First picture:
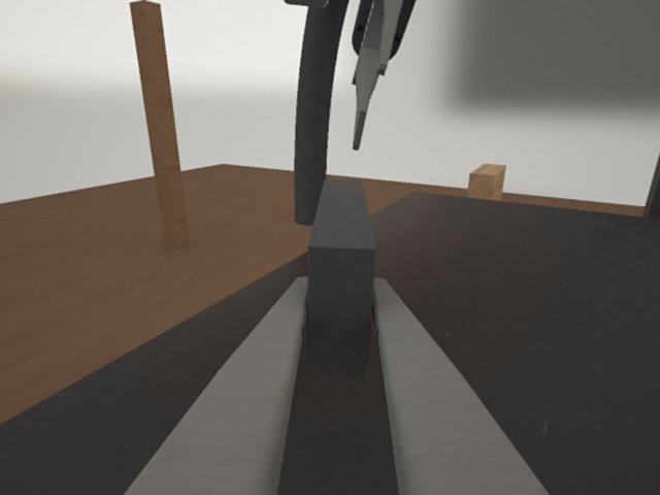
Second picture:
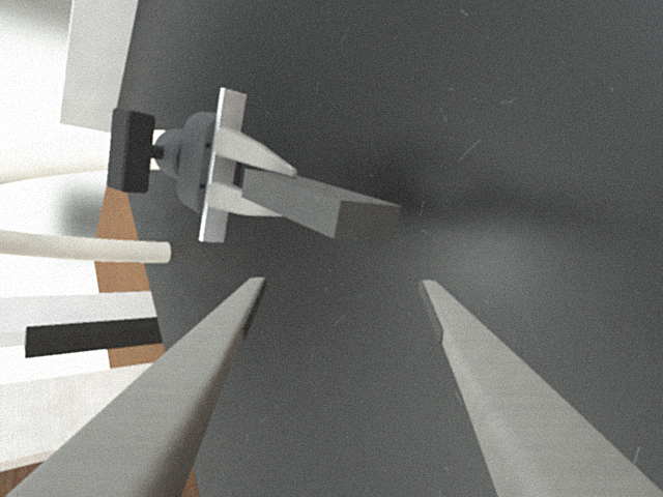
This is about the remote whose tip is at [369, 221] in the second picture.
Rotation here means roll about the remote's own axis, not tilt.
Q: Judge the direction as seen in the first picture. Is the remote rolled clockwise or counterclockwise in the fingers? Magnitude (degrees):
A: 2° clockwise
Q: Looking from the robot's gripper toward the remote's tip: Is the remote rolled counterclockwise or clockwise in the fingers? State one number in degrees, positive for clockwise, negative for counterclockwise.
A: 2
